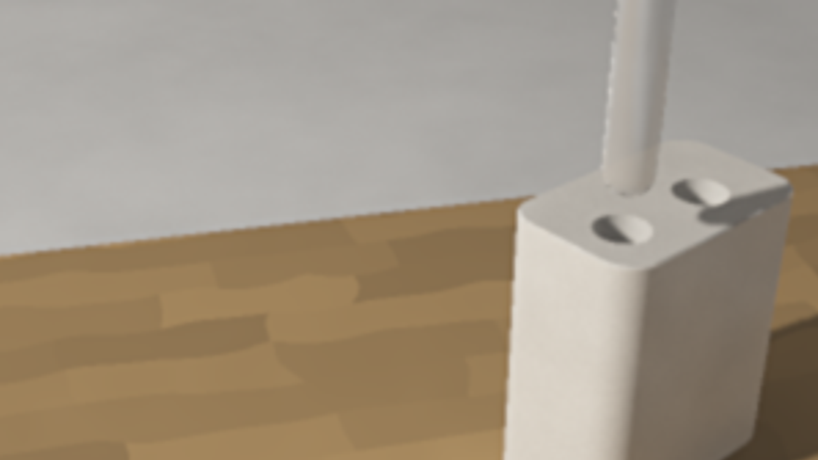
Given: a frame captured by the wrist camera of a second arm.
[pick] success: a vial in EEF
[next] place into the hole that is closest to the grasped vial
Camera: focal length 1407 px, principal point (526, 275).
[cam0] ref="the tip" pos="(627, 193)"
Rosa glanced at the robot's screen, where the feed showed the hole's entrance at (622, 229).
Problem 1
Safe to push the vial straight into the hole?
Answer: Not yet. Shift the vial 3.9 mm to the far side. Then guide it straight in.

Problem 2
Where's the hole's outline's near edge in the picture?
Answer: (620, 244)

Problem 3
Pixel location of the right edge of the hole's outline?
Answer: (653, 232)

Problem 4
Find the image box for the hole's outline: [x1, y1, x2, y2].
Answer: [591, 214, 653, 244]

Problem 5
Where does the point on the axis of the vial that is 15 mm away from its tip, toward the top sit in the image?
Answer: (636, 102)

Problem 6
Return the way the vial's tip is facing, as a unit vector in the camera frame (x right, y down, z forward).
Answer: [-0.05, 0.86, 0.51]

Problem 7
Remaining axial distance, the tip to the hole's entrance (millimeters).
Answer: 8.3 mm

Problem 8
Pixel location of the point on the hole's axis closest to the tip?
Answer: (626, 182)

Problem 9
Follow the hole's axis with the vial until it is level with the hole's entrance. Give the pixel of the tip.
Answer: (622, 241)

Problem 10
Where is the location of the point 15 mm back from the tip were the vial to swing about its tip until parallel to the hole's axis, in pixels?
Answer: (636, 102)
